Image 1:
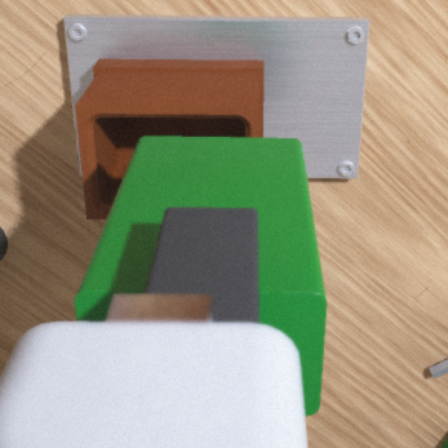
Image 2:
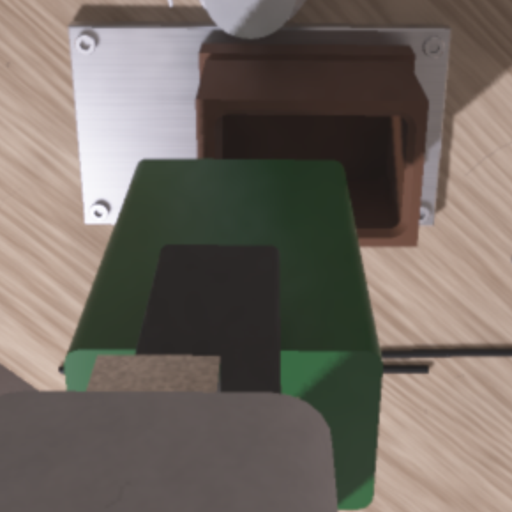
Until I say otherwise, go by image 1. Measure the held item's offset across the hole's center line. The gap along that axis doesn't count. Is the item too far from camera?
No
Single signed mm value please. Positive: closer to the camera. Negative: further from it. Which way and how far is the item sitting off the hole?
6.5
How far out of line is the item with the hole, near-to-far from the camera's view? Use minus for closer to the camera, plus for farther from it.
-6.5 mm
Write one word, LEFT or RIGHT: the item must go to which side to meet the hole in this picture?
LEFT
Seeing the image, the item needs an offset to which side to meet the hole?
The left
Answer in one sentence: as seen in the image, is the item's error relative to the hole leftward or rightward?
Its error is rightward.
